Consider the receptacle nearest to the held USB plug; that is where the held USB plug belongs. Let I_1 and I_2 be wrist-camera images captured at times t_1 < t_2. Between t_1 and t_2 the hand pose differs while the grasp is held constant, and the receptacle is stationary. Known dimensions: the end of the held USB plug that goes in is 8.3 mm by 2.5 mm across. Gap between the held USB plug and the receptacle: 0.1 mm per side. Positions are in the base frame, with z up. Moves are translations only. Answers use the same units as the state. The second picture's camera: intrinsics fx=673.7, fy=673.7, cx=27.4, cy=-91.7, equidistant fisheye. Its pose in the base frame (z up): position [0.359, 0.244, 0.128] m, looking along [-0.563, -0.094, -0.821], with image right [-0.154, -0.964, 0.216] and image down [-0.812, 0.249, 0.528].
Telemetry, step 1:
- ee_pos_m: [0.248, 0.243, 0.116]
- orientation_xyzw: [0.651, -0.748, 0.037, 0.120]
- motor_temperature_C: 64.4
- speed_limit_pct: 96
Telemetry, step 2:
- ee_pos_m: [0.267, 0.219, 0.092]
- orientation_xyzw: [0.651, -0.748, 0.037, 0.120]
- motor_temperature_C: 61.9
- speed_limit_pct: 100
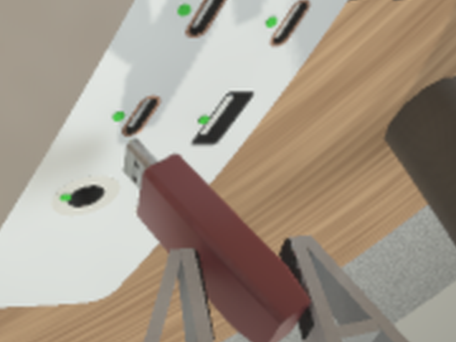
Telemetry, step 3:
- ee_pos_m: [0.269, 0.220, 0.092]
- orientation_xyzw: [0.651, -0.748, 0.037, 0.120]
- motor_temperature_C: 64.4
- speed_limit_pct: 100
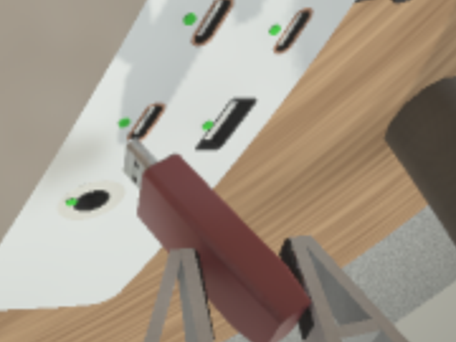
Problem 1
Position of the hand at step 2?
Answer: [0.267, 0.219, 0.092]
